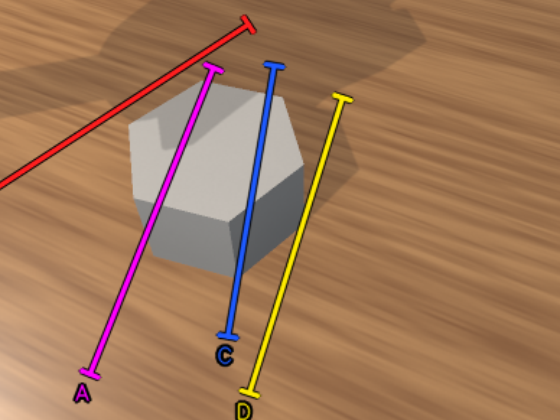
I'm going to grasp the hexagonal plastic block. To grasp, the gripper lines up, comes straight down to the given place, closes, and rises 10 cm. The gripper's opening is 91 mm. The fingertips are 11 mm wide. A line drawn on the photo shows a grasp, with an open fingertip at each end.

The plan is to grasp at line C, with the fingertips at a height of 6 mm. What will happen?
It's held firmly, and lifts cleanly.
